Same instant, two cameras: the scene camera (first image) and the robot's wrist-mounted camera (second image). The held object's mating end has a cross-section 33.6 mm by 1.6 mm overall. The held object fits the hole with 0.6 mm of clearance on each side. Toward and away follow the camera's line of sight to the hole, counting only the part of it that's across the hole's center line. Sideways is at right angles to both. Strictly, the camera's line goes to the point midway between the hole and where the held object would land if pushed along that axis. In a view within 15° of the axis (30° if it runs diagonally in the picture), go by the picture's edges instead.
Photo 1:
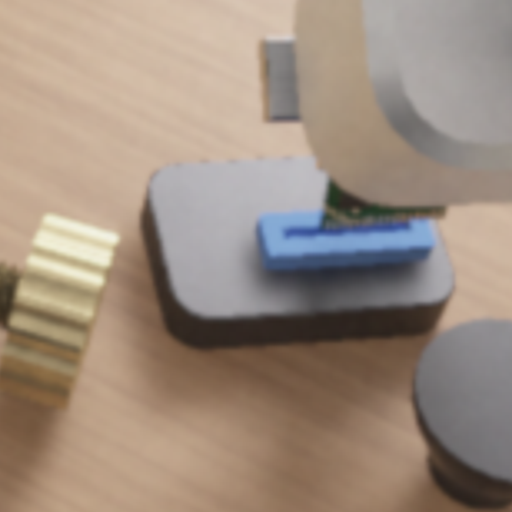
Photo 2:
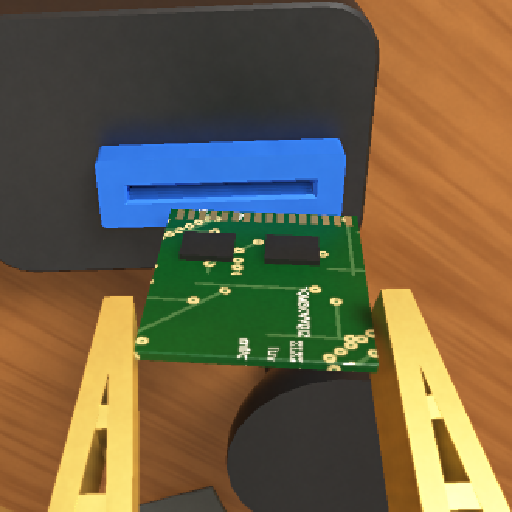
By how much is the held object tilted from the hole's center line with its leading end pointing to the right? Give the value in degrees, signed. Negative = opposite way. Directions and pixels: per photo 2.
6
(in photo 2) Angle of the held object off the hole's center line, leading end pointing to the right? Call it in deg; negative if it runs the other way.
6
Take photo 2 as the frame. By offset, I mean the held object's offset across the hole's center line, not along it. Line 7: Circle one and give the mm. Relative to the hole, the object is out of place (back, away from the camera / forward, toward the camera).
Back, away from the camera, 3.0 mm
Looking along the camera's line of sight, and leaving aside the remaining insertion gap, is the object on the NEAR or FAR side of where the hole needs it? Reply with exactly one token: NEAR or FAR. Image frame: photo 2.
FAR
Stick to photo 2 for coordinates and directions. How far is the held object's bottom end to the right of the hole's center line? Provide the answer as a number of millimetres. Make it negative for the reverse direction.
7.3
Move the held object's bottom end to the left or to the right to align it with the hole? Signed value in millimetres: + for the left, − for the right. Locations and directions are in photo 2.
7.3
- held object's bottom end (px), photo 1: (381, 222)
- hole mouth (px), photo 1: (347, 229)
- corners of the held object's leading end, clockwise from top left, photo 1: (318, 226), (443, 214), (444, 218), (319, 230)
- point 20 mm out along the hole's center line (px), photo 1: (363, 185)
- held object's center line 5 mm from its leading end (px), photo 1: (383, 211)
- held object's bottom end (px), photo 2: (262, 215)
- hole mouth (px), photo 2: (220, 191)
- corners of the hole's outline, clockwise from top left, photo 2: (126, 188), (314, 182), (313, 195), (128, 201)
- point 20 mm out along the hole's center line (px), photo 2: (223, 245)
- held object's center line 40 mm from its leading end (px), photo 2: (254, 350)
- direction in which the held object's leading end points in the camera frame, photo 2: [0.11, -0.59, 0.80]
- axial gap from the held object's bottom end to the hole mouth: 5.7 mm
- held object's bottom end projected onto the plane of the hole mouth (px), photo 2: (260, 201)
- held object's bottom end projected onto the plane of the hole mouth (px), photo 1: (376, 234)
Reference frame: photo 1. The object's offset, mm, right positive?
7.7 mm
